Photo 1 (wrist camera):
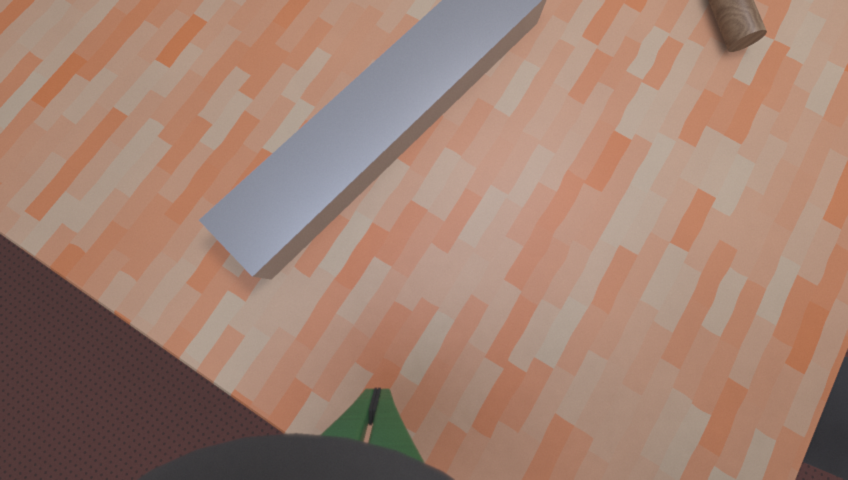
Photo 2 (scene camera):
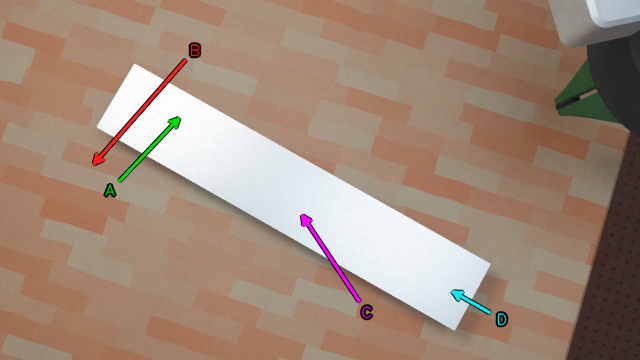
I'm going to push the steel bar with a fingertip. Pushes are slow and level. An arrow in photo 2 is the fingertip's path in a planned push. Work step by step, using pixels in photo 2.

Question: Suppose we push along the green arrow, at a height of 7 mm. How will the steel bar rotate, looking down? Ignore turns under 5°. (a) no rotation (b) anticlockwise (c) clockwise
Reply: Center of mass: [292, 196]
Path: [120, 180] to [178, 118]
Looking along the push, its line passes 86 mm left of the center of mass.
Pushing on the left turns it clockwise.
Answer: c
